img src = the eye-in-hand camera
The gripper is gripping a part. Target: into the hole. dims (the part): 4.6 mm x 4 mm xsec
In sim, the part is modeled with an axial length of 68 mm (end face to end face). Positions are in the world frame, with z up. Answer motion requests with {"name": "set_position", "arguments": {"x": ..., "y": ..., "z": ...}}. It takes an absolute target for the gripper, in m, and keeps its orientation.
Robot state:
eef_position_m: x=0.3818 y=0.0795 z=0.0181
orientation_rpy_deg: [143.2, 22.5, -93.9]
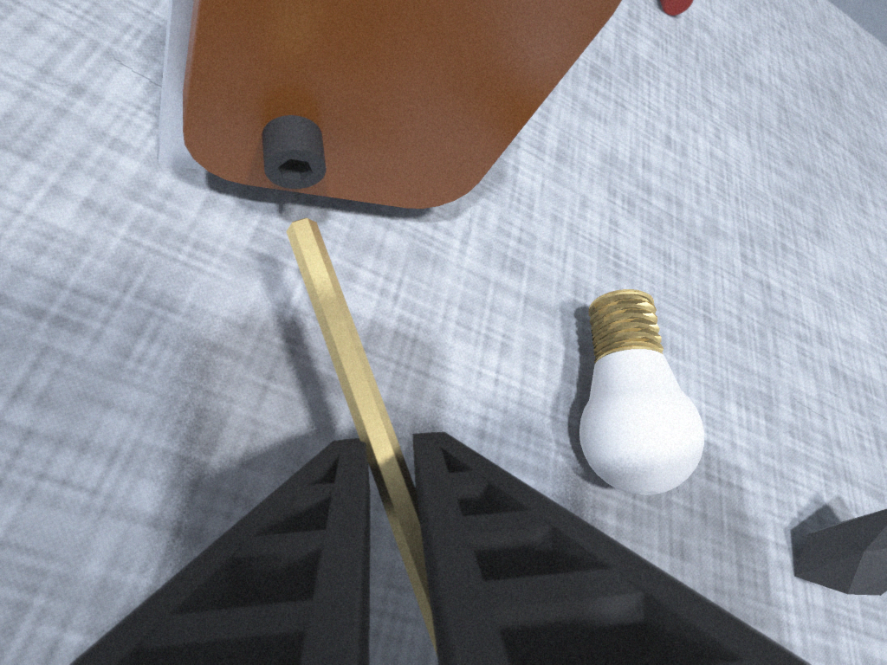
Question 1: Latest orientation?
[143.2, 22.5, -93.9]
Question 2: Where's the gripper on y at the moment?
0.0795 m
